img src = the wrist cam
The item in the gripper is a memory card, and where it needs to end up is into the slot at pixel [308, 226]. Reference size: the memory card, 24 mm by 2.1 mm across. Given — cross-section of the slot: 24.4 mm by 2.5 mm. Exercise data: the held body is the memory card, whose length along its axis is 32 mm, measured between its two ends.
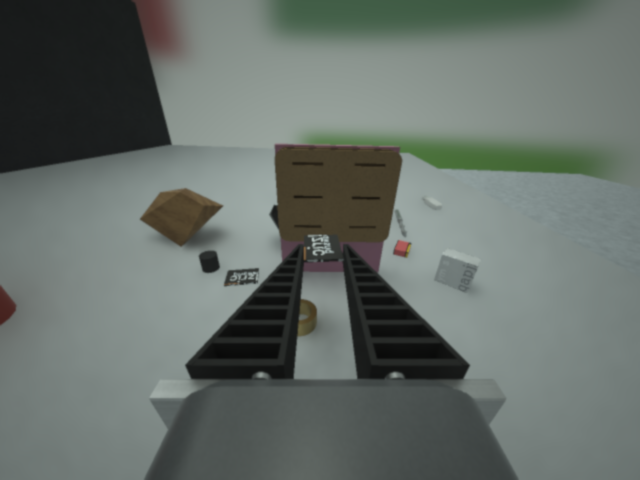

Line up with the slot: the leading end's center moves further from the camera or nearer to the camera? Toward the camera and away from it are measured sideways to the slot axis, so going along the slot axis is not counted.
Further
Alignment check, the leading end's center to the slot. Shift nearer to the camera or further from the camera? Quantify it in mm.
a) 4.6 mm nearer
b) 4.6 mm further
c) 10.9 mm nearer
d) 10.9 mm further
d
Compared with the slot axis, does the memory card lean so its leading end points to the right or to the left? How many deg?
2 degrees left
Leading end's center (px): (320, 236)
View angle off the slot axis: 25 degrees
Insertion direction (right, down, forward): [-0.02, -0.47, 0.88]
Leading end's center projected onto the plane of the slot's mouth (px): (319, 215)
